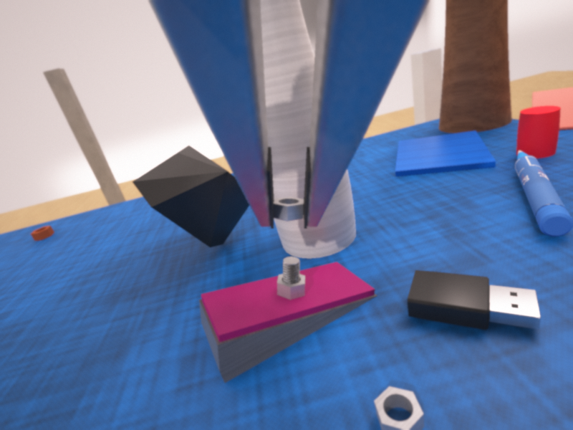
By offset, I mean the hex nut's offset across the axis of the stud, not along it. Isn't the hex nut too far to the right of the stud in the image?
No
